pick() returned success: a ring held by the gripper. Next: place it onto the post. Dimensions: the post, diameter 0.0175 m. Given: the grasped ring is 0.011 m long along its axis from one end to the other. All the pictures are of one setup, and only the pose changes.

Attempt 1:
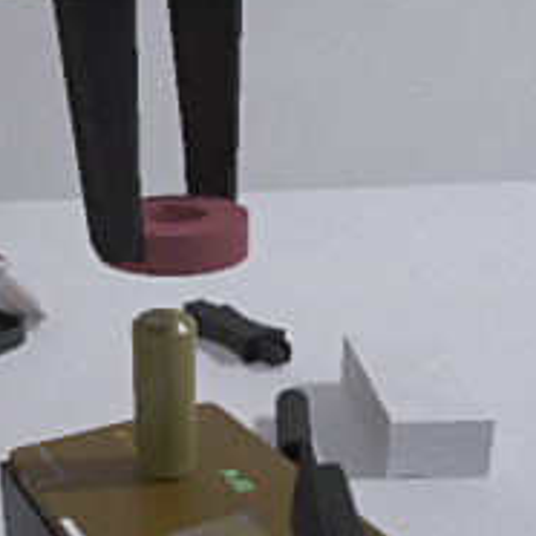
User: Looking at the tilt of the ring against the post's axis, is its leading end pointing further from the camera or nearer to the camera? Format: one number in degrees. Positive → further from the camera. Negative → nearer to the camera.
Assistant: 0
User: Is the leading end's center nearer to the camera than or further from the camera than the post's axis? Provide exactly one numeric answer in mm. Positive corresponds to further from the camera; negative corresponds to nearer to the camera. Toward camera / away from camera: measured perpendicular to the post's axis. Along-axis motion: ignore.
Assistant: -2
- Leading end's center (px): [172, 252]
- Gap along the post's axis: 19 mm

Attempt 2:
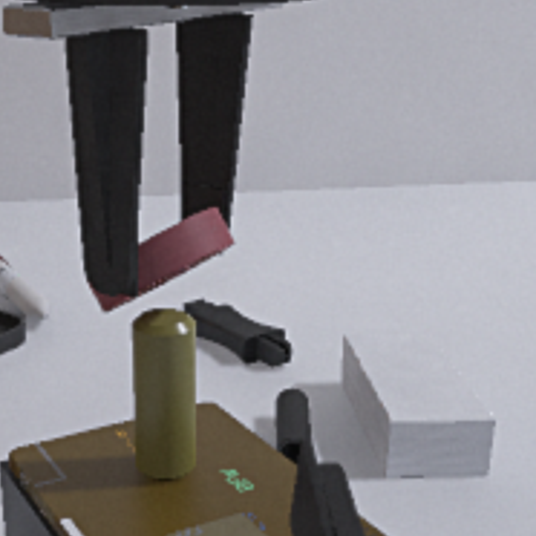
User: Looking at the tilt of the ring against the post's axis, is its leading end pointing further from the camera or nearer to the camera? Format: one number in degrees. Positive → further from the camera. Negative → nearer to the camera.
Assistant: -22
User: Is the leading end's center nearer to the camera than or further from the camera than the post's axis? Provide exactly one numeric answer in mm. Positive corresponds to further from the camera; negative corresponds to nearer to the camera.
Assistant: -1
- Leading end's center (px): [169, 278]
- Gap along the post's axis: 11 mm

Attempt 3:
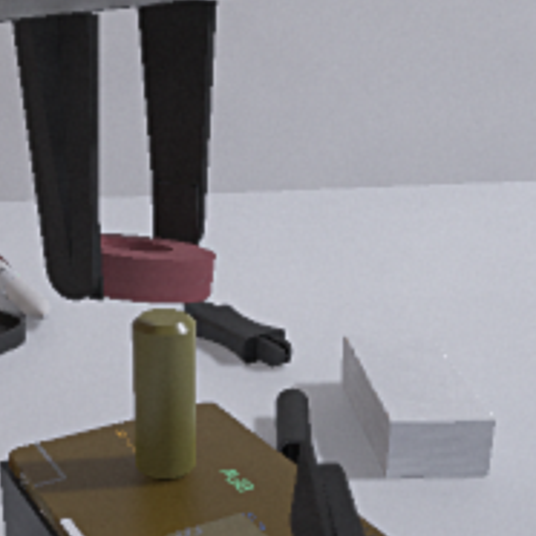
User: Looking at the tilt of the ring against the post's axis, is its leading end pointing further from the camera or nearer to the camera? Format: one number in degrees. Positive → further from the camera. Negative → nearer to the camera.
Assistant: -9
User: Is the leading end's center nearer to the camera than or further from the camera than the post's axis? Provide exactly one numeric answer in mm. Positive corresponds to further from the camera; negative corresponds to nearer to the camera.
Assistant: -14
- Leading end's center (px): [132, 286]
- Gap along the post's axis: 14 mm

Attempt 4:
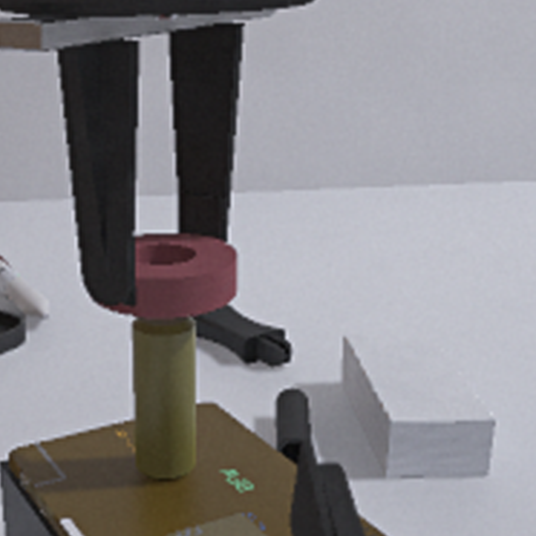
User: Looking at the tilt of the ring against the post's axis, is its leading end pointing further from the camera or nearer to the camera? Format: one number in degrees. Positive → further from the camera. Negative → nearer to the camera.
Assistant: 0
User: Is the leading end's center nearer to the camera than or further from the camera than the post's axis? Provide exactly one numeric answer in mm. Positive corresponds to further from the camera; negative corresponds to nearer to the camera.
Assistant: 0
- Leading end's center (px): [163, 291]
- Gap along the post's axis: 7 mm

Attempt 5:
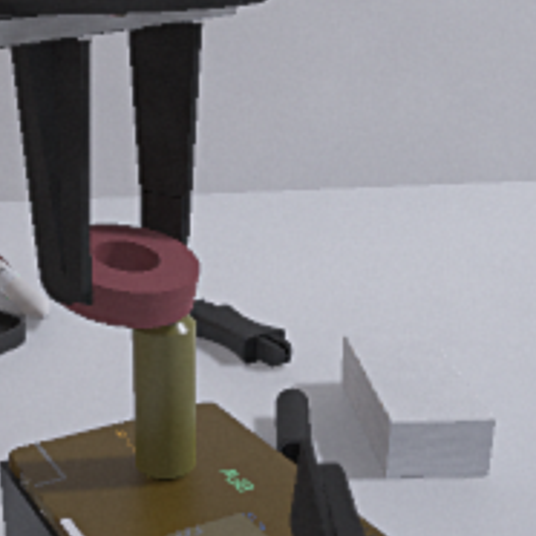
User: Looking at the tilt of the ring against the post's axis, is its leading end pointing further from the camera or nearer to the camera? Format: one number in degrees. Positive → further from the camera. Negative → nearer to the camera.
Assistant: 8
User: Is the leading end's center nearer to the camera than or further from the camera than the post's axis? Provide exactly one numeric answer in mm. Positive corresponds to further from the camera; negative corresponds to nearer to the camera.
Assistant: 0
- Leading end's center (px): [121, 290]
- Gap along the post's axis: 8 mm

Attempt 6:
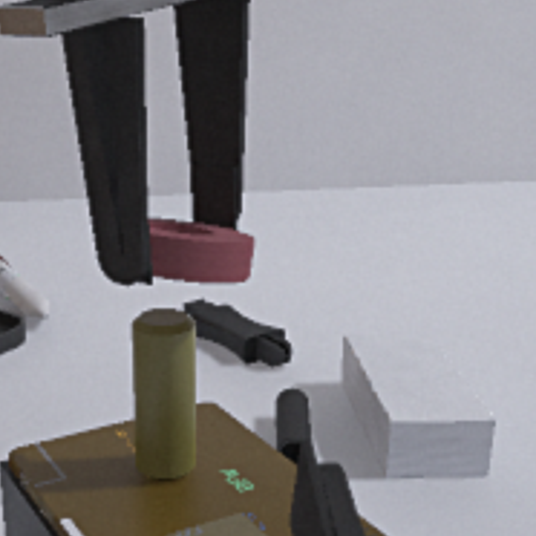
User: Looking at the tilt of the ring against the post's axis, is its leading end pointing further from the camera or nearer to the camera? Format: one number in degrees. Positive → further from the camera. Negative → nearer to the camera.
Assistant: -9
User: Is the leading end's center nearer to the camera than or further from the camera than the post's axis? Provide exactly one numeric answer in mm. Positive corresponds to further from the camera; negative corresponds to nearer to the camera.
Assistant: 0
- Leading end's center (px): [175, 268]
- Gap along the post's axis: 14 mm

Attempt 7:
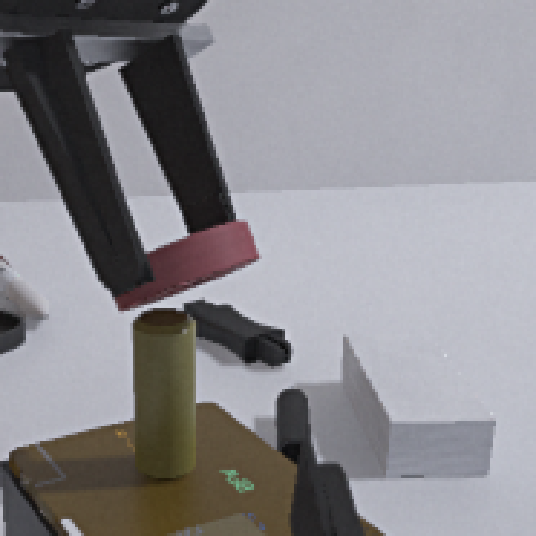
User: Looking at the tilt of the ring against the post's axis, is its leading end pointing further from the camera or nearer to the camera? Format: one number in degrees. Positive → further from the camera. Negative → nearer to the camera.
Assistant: -23
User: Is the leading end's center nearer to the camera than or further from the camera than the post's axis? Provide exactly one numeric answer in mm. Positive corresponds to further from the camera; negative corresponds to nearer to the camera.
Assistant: -5
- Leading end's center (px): [189, 286]
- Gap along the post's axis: 11 mm

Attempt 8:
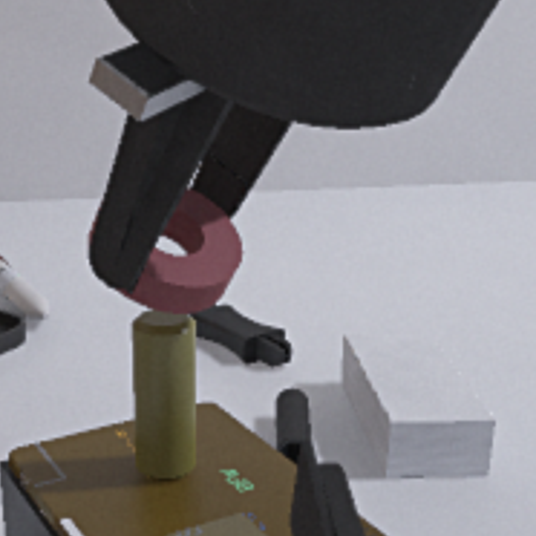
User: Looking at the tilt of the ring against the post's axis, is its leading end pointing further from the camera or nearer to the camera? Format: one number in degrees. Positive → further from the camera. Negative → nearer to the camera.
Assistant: 25
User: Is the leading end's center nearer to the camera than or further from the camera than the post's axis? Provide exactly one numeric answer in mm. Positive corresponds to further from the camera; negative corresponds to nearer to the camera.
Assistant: 2
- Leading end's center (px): [158, 258]
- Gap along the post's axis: 16 mm
